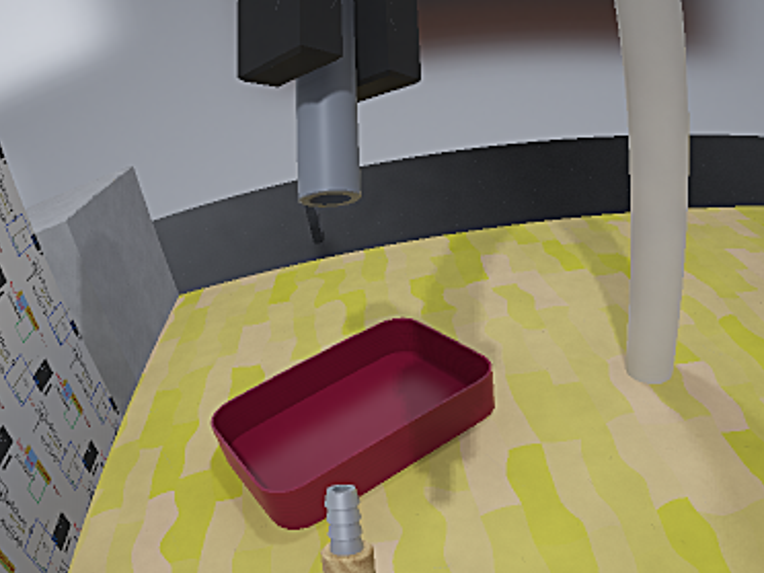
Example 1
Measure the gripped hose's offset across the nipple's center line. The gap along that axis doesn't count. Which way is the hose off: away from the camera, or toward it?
toward
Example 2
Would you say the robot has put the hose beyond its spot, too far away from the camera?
No
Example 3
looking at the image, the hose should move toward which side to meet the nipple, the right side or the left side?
the left side
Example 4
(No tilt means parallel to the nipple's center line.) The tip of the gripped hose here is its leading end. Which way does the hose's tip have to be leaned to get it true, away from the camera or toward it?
Away
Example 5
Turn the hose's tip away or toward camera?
away
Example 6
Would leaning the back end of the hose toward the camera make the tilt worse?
No
